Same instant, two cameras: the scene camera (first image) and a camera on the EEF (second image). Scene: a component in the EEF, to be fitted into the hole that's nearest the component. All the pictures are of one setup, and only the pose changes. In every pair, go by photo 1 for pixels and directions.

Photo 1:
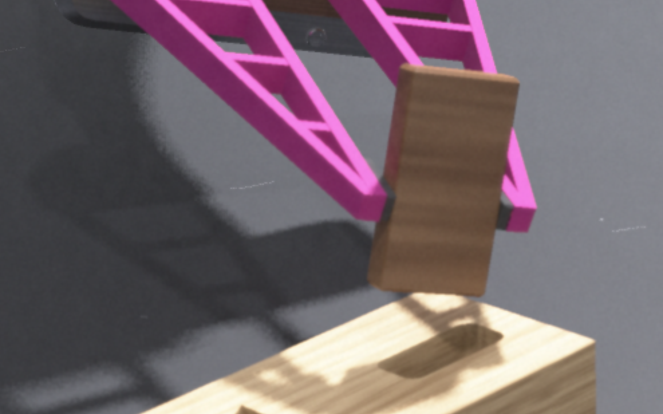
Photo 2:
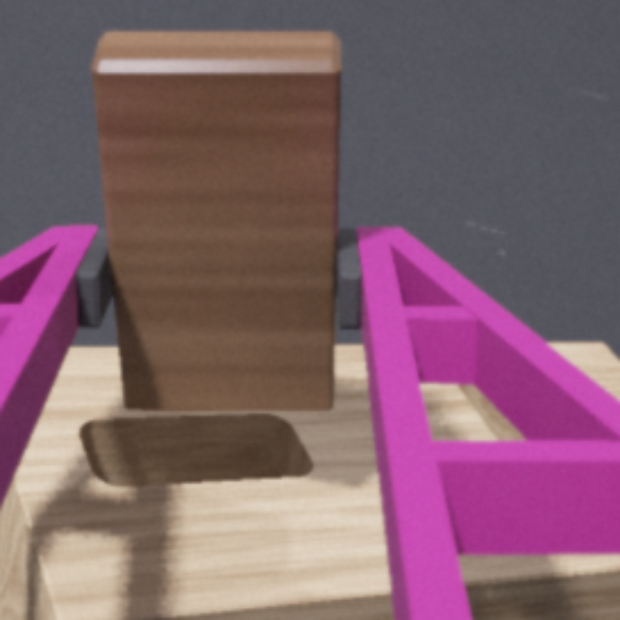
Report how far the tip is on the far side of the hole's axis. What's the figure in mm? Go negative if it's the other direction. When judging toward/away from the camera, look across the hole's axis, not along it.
+3.3
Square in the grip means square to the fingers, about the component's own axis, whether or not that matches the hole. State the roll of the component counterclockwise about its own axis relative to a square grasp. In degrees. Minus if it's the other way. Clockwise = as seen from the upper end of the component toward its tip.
0
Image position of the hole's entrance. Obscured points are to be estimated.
(441, 350)

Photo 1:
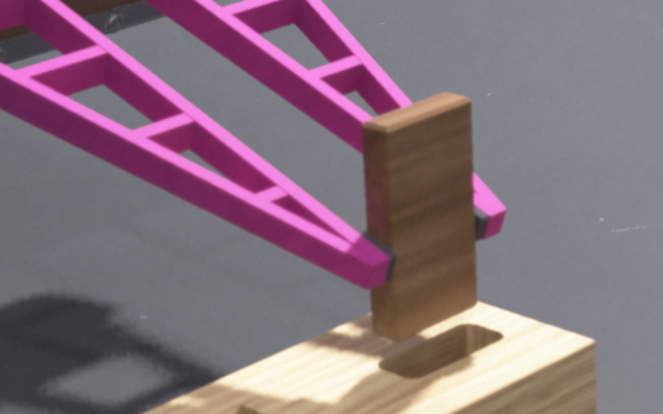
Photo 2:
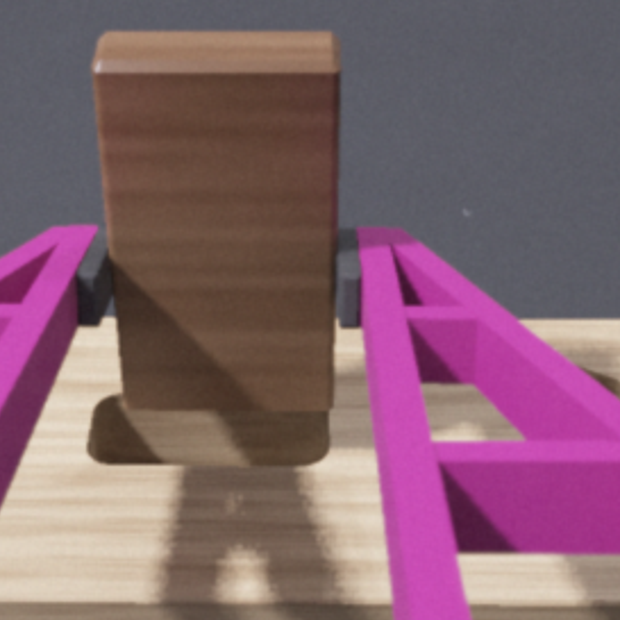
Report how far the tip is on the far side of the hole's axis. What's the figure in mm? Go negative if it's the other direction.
-0.8
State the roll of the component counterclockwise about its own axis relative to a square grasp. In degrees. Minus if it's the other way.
0
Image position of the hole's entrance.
(441, 350)

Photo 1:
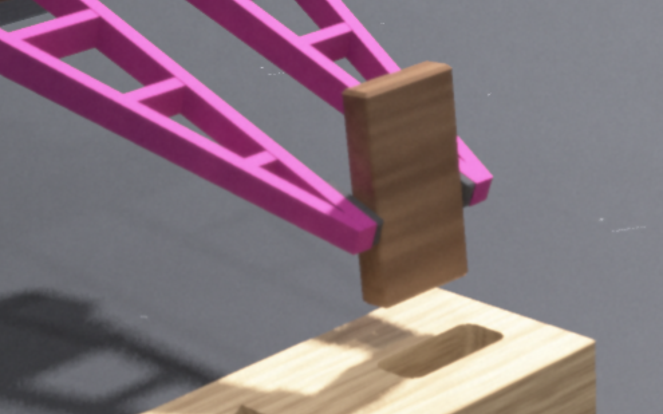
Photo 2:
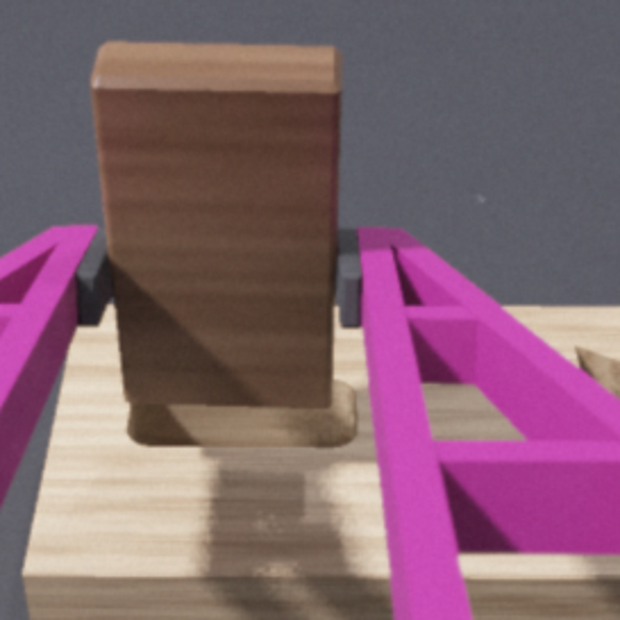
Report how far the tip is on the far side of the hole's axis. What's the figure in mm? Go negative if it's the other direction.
+5.8
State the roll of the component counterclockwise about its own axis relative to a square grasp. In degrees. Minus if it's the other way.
-2
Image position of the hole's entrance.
(441, 350)

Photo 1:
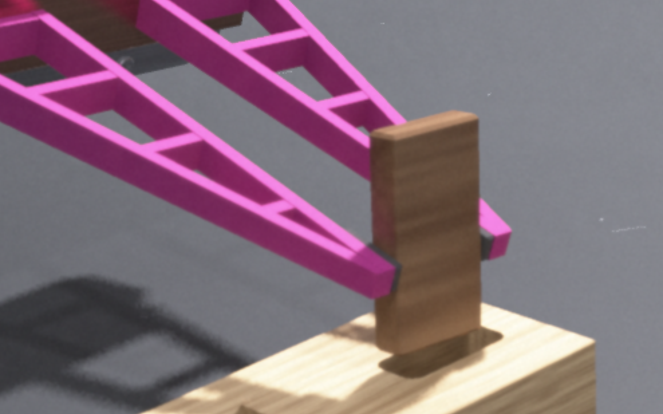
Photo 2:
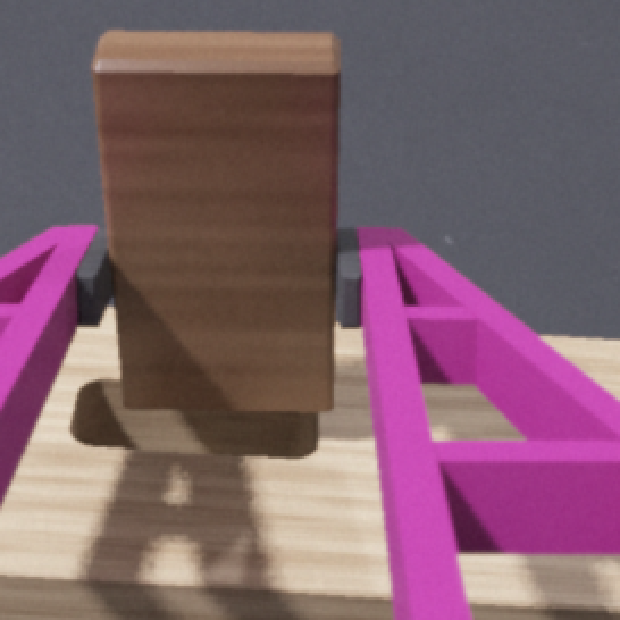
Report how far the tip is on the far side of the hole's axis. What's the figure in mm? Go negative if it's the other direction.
-2.8
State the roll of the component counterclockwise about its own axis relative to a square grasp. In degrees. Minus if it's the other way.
-1
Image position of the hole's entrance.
(441, 350)

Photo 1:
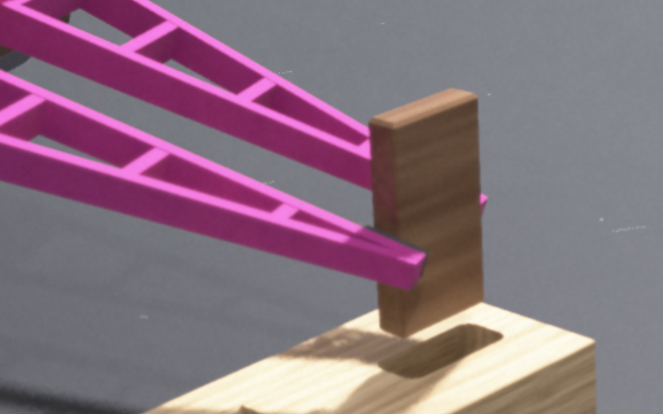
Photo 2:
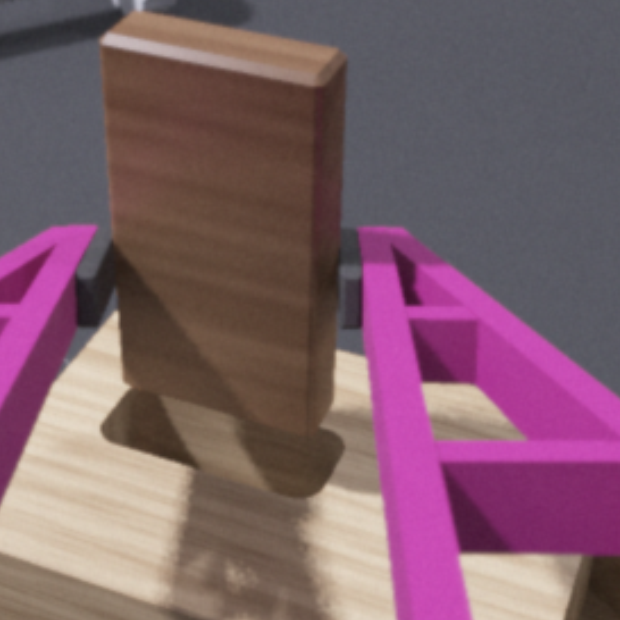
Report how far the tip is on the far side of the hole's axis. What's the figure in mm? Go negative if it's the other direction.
-0.3
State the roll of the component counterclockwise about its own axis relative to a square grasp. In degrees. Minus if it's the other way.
-22
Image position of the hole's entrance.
(441, 350)

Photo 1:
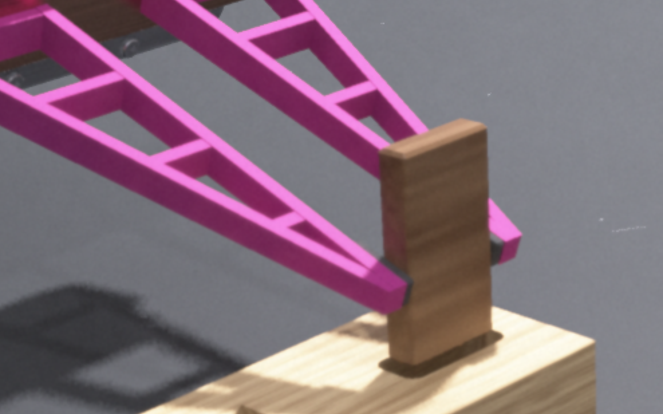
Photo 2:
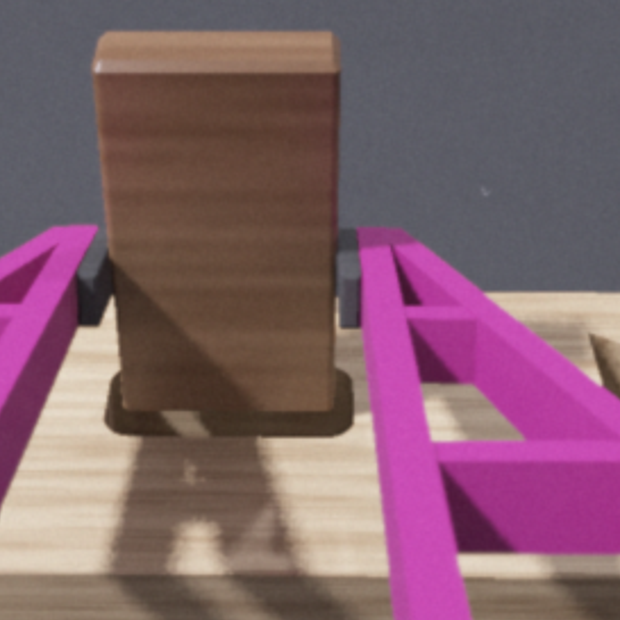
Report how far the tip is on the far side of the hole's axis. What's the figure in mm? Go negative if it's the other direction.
0.0
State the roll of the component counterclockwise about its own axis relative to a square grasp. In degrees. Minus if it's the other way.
0
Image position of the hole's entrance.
(441, 350)
